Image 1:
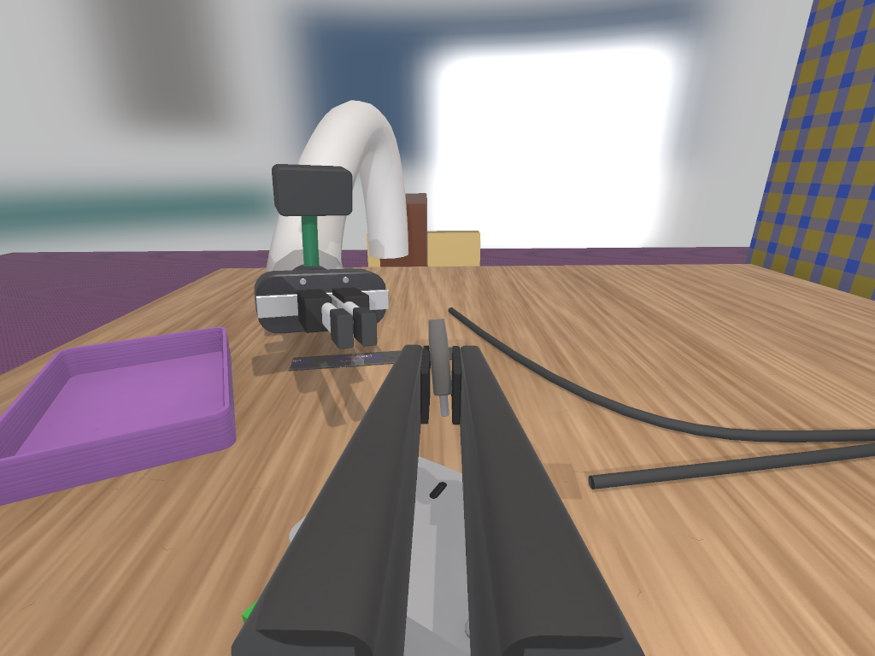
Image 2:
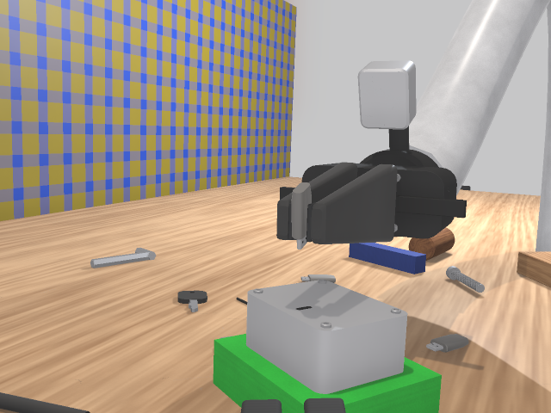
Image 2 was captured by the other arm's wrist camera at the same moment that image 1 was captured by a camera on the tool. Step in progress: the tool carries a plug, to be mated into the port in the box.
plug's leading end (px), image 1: (445, 413)
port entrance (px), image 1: (438, 490)
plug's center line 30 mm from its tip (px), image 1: (436, 320)
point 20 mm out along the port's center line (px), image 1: (438, 441)
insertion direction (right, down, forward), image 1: [0.00, 0.93, 0.36]
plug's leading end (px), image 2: (302, 245)
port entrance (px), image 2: (304, 308)
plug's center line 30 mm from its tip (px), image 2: (301, 188)
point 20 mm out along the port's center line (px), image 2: (305, 267)
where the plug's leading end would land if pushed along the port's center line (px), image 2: (299, 307)
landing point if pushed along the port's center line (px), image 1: (444, 489)

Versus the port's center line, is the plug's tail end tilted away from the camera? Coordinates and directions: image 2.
no

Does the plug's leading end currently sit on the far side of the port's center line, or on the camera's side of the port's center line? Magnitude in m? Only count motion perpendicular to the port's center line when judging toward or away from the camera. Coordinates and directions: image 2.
far side, 0.0006 m

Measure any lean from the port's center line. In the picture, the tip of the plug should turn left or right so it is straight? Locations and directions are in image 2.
left

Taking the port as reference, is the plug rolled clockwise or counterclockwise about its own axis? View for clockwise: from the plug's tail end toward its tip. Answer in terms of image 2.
counterclockwise

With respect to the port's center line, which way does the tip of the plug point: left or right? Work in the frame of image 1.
right

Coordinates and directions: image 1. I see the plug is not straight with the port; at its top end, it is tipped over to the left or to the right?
It is tipped to the left.
